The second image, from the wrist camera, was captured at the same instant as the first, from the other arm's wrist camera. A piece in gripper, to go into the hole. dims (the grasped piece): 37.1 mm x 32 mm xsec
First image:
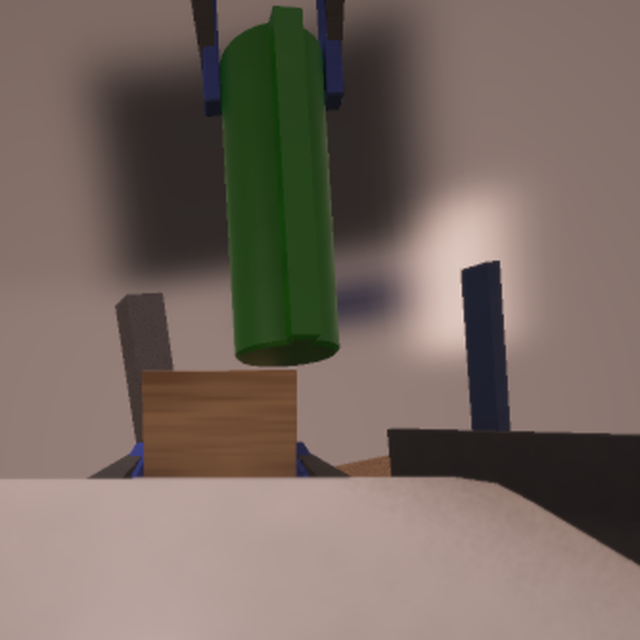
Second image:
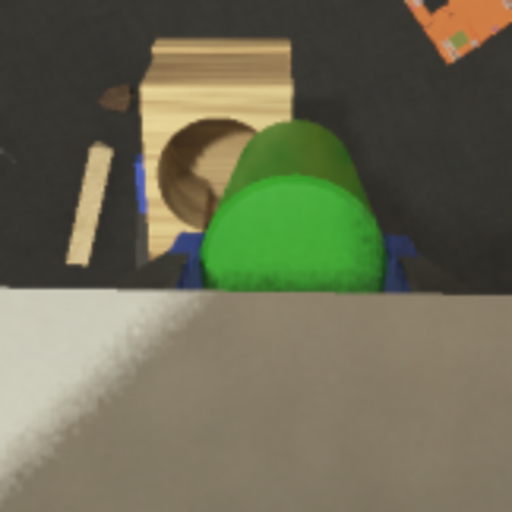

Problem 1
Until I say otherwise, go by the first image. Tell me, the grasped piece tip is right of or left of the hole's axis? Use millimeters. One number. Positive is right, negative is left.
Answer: +20.6
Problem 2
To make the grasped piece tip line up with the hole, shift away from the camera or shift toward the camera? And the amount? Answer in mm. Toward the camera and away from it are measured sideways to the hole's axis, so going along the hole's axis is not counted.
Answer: toward, 2.5 mm
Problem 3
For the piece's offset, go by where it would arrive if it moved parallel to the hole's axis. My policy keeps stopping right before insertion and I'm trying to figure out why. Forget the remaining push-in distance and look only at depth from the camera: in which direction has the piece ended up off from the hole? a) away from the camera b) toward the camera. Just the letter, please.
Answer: a
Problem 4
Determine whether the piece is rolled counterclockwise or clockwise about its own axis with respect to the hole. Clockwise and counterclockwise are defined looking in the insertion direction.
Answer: counterclockwise
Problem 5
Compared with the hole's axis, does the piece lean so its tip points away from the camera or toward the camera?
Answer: toward
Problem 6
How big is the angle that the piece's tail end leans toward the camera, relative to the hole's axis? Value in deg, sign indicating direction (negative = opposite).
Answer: -9
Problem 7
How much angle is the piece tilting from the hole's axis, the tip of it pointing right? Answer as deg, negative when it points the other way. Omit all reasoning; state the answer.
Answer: +3
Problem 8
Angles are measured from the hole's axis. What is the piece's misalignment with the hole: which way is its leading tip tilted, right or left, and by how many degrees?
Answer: Right, 3 degrees
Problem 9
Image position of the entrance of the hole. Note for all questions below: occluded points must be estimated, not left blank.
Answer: [219, 373]
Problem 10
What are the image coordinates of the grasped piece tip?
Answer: [287, 356]
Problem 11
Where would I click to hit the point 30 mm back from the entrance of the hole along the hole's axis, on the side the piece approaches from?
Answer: [219, 272]
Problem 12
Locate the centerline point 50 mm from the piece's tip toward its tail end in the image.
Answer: [277, 197]
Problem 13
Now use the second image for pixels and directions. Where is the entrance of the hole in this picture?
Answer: [218, 177]
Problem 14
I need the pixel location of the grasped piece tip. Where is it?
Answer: [294, 178]
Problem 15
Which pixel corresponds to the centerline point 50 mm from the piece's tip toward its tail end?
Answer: [294, 216]
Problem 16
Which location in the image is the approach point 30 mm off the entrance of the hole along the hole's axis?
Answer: [214, 215]
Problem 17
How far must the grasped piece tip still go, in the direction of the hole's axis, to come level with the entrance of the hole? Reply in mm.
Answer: 5.2 mm
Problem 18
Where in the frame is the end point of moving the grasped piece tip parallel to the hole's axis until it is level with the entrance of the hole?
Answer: [294, 172]
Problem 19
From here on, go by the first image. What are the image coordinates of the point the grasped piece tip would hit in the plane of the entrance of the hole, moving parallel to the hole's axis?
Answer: [286, 373]
